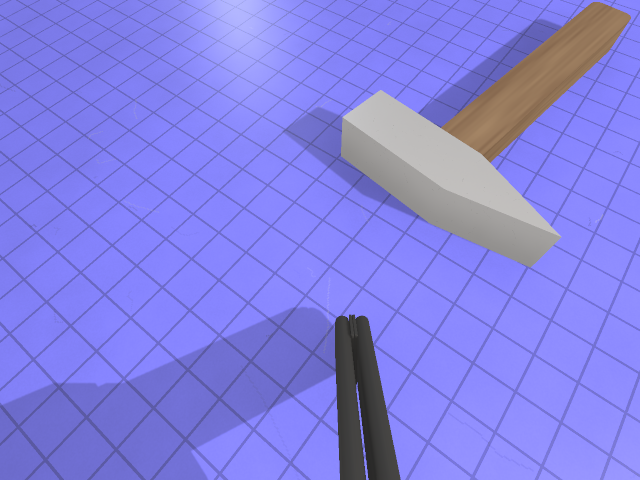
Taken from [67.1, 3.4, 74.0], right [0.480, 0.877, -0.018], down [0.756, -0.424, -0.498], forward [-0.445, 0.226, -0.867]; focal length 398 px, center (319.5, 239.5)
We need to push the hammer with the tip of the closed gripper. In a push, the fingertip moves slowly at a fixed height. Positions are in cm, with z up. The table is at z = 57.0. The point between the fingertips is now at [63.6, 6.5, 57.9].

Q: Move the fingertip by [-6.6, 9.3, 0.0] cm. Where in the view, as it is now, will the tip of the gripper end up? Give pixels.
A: [437, 148]

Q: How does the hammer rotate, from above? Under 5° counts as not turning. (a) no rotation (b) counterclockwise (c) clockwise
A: a
